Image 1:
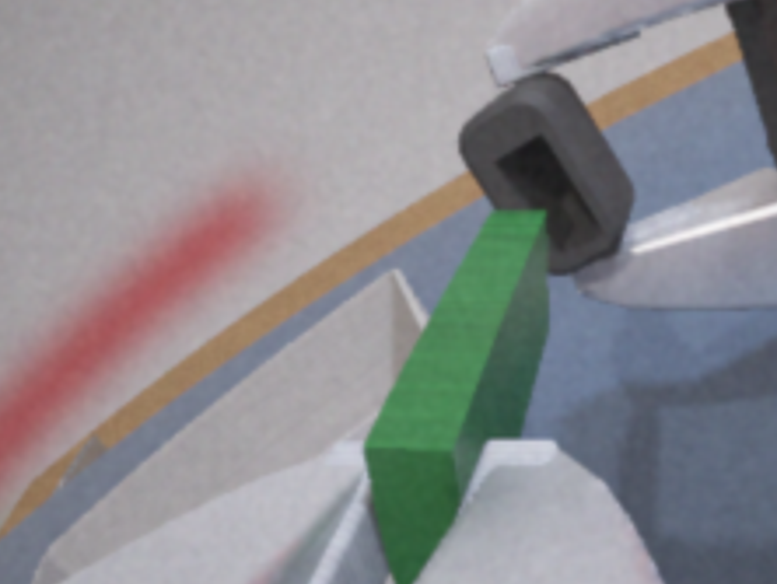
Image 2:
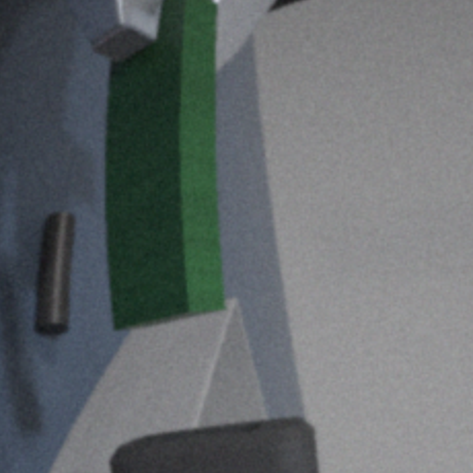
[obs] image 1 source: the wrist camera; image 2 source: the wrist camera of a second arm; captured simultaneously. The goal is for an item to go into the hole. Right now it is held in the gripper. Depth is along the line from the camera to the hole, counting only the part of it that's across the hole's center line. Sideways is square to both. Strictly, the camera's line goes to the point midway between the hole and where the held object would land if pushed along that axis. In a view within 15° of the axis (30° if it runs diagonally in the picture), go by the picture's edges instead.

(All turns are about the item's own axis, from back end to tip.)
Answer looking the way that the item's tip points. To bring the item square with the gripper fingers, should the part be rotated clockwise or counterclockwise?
Counterclockwise
